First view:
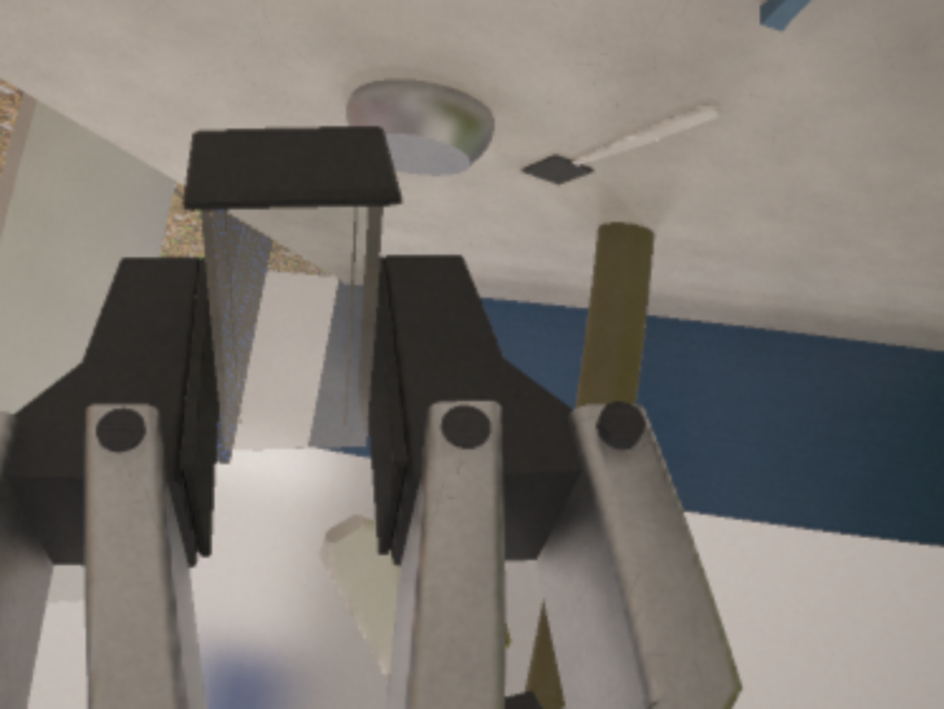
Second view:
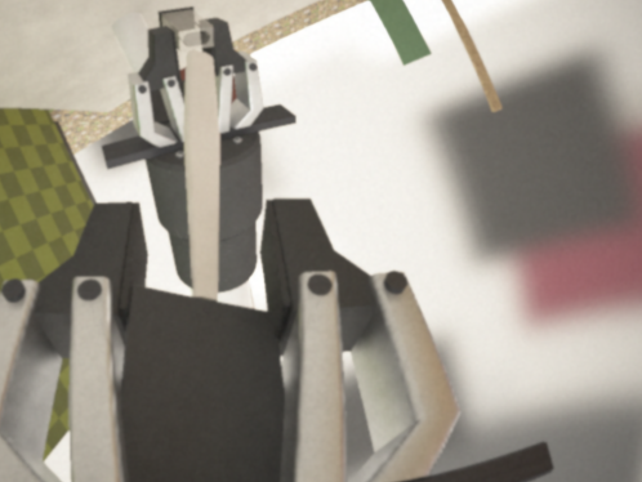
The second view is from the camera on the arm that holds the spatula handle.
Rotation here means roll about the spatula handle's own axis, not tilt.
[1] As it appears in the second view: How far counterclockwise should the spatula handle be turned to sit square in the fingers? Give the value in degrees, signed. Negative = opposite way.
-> 21.6
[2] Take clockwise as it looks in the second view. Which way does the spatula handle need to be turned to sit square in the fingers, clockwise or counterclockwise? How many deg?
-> counterclockwise, 21.6 degrees
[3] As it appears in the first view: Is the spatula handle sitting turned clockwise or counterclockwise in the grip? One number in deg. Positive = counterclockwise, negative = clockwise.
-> 21.6
